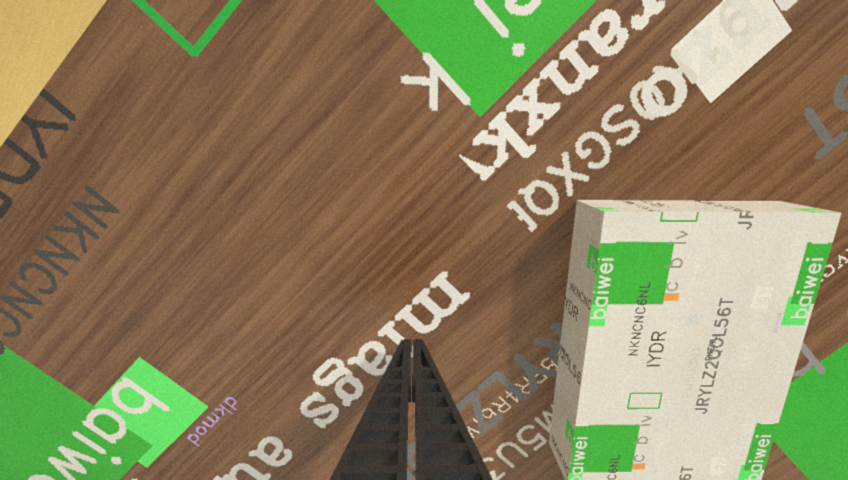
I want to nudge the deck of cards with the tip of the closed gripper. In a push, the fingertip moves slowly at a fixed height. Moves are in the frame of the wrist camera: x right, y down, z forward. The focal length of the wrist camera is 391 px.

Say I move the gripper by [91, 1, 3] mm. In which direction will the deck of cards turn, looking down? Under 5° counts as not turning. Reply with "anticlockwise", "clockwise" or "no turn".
no turn

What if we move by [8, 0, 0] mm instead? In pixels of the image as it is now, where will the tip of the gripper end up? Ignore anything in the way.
[436, 346]

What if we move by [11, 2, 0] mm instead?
[446, 354]

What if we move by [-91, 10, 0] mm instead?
[137, 378]

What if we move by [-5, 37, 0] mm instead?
[396, 457]
